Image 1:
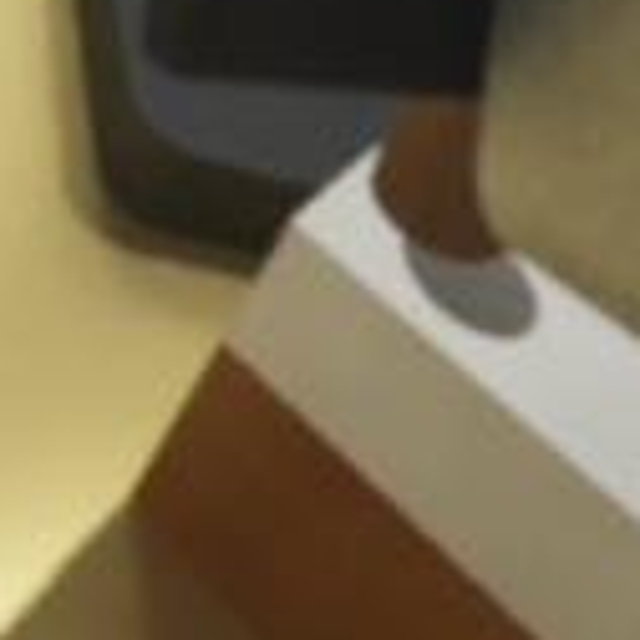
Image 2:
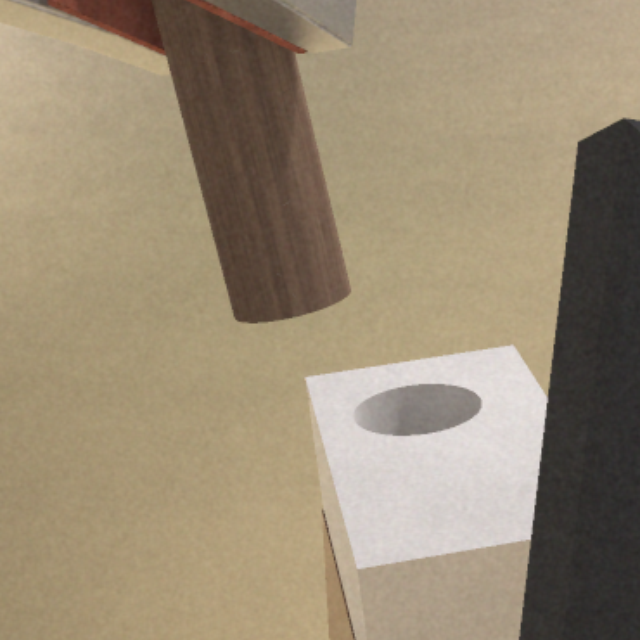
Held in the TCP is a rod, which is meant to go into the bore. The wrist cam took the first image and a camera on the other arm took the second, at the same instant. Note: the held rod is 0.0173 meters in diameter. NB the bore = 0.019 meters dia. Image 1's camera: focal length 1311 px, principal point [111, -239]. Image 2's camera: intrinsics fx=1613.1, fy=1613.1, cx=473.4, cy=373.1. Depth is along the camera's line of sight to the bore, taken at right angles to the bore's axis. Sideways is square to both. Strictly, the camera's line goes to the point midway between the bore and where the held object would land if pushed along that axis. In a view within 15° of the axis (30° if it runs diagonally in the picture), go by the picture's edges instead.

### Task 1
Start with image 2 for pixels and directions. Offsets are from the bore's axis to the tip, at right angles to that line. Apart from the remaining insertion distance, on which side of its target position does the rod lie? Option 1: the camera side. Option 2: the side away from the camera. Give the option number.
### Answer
2
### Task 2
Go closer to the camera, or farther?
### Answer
Closer.
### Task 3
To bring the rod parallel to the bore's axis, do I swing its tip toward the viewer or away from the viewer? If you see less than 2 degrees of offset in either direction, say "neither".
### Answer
away
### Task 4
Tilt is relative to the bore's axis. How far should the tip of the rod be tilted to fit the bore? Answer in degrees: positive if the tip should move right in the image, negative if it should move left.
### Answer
-6°
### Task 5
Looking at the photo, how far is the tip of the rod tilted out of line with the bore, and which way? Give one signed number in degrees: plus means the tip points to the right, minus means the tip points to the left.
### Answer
6°
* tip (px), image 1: [442, 202]
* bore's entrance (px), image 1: [470, 275]
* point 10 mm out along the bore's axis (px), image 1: [507, 221]
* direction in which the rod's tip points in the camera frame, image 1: [-0.21, 0.87, 0.45]
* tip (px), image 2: [292, 303]
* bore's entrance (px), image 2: [417, 408]
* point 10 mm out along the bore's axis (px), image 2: [410, 345]
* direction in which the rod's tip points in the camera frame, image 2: [0.20, 0.93, 0.29]
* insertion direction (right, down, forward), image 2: [0.09, 0.92, 0.37]
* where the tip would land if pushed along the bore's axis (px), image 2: [307, 410]
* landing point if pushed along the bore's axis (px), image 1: [379, 301]
